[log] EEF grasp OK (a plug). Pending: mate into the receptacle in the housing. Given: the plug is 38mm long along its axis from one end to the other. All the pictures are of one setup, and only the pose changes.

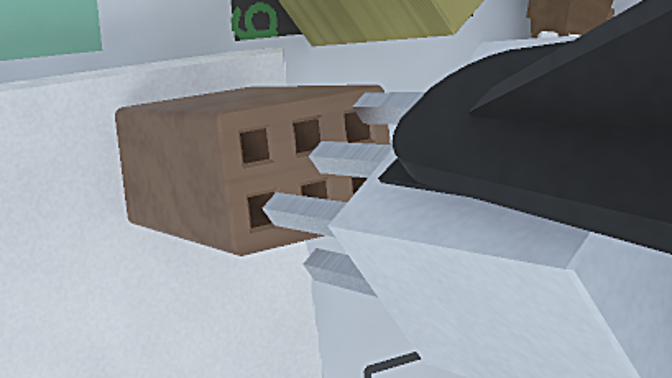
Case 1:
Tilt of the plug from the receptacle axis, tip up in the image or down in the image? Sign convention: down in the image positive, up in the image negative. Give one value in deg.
1
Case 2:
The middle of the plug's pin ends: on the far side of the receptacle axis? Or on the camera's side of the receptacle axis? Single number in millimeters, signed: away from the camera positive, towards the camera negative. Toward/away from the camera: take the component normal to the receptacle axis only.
-7.7
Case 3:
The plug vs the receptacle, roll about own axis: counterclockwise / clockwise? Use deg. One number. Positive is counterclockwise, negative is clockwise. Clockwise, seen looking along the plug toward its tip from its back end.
32
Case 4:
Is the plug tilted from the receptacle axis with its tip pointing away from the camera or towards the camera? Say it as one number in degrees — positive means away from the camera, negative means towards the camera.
-3

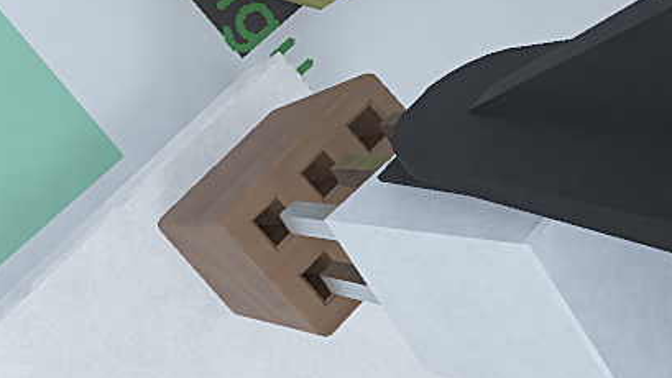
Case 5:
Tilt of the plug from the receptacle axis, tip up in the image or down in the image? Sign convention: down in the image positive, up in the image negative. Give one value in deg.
-6
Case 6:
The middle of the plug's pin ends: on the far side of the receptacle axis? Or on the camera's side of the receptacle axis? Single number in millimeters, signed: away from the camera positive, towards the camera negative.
-0.3
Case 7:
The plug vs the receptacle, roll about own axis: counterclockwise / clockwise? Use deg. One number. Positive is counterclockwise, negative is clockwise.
-4
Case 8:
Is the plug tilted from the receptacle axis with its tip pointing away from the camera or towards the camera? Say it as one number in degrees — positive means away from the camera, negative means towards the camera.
-9

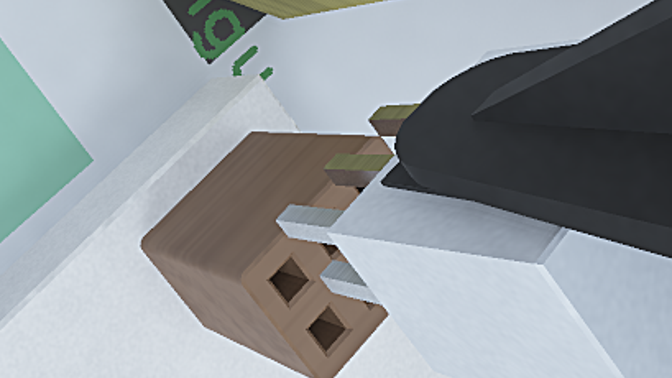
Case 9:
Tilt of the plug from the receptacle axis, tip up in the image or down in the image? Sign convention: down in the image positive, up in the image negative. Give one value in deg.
2
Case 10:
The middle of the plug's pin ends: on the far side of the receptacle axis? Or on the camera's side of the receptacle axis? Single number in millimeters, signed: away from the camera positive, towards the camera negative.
-8.1
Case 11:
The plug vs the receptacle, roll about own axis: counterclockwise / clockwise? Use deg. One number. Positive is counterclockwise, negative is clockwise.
0
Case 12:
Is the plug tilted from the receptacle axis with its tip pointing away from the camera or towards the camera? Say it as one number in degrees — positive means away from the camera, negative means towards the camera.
-1

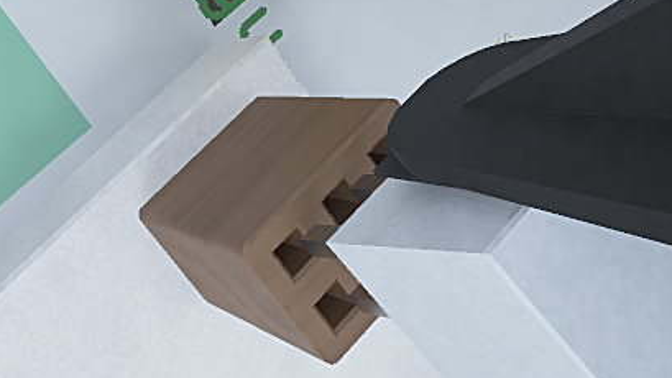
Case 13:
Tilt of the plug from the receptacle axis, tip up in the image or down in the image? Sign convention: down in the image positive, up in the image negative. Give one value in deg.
6
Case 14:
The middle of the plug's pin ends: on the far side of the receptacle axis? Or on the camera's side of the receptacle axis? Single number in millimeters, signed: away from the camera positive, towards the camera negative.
0.4
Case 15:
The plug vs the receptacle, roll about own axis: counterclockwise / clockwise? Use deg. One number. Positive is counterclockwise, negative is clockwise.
0
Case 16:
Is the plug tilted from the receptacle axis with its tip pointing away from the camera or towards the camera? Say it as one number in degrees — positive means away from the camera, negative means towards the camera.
8

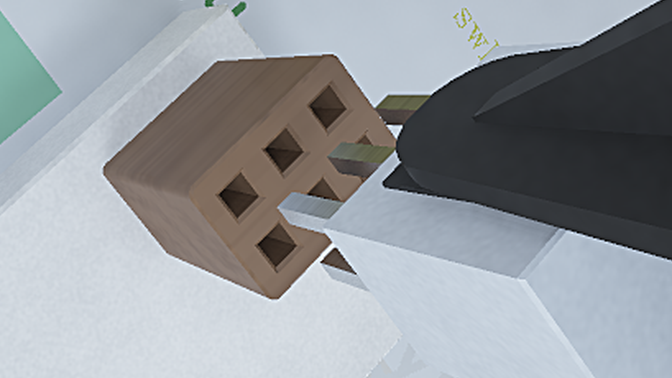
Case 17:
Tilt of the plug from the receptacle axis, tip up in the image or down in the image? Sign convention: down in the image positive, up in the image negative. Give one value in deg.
0
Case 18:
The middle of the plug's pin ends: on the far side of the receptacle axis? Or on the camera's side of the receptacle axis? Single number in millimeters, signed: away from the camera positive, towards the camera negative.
0.0
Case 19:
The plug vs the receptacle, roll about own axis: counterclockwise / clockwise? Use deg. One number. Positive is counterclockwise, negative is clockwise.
0
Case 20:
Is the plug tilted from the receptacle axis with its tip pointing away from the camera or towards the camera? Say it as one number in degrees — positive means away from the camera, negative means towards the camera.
0

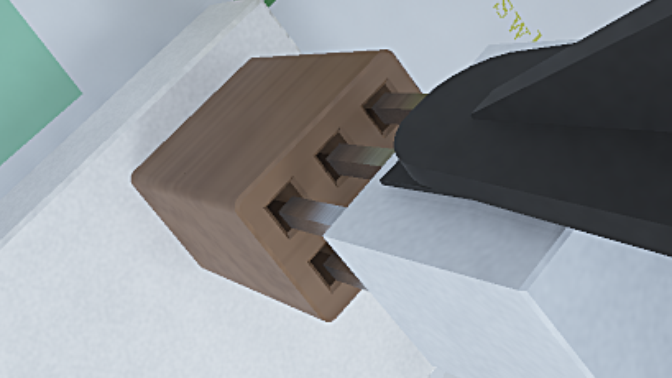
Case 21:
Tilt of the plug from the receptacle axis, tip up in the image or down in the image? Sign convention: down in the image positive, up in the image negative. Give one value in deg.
0
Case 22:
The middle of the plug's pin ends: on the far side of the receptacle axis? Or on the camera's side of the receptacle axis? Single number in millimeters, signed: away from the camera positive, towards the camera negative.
-0.1
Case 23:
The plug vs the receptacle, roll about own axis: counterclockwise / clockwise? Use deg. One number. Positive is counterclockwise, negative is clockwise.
2
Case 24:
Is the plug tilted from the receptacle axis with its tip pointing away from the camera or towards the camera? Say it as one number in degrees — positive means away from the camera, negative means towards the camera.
0

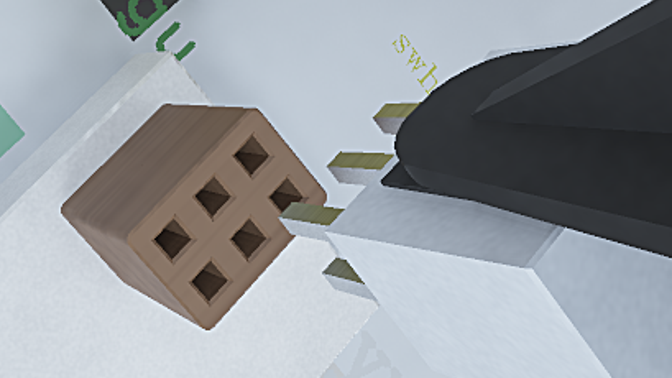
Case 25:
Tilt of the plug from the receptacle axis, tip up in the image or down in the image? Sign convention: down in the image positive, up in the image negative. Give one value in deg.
3
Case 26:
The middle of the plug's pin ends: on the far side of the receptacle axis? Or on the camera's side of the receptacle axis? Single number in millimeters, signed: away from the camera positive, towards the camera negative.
0.5
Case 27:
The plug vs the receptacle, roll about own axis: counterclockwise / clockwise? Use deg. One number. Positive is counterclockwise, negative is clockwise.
-2

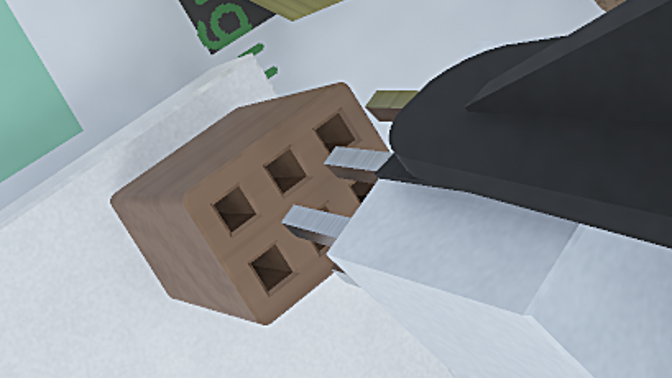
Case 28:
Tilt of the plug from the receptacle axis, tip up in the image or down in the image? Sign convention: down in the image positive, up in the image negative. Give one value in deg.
-7
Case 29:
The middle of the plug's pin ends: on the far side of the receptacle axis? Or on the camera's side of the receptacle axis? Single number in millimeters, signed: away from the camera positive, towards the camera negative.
2.0
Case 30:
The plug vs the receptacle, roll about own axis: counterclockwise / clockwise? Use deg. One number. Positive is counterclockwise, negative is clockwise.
18
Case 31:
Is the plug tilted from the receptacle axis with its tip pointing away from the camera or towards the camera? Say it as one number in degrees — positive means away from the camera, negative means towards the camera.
-4
